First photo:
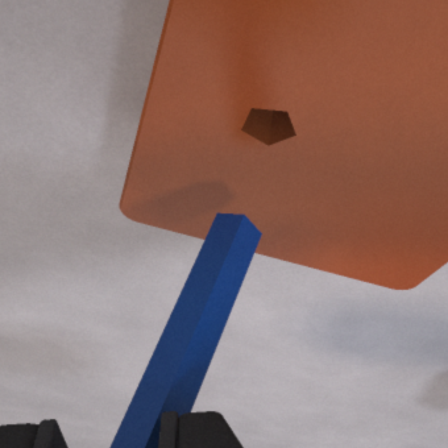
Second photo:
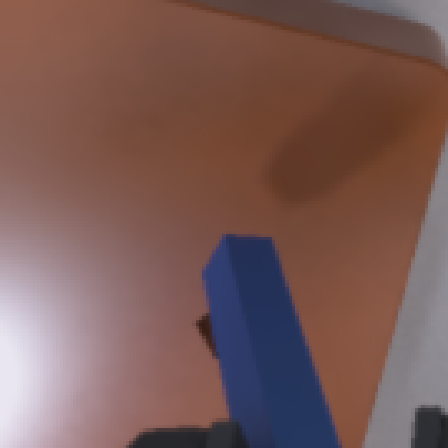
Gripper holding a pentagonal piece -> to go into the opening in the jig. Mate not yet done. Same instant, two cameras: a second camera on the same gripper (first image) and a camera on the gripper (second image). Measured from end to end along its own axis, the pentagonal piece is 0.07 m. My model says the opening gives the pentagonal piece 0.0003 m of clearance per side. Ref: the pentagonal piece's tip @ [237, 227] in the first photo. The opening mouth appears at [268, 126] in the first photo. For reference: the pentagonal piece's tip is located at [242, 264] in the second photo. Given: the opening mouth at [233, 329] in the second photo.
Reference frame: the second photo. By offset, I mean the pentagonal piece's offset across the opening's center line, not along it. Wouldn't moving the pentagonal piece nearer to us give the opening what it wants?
No
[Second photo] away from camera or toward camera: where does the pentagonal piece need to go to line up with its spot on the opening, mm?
away from camera, 13.1 mm
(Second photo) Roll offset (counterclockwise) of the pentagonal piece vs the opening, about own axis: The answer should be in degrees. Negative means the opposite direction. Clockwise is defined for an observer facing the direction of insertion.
+20
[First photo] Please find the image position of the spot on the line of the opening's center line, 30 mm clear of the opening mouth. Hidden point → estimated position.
[244, 310]
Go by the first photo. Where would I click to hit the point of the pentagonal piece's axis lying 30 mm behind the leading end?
[163, 401]
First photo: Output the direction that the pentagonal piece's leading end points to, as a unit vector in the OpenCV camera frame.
[0.30, -0.80, 0.51]
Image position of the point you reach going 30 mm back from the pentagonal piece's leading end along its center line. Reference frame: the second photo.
[285, 424]
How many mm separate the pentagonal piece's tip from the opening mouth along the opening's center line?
10.0 mm
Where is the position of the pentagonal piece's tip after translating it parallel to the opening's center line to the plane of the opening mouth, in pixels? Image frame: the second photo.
[252, 227]
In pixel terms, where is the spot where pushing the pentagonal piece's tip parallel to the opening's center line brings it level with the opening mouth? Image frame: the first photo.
[245, 176]
